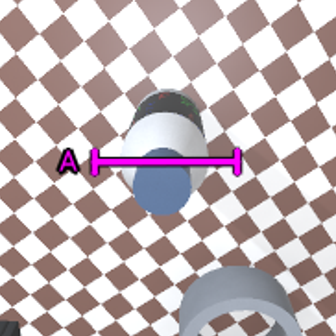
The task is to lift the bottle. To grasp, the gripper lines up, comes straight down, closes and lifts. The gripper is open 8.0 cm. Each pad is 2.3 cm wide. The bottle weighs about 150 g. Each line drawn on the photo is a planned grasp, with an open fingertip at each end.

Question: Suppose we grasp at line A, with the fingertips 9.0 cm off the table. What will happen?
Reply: It's held firmly, and lifts cleanly.
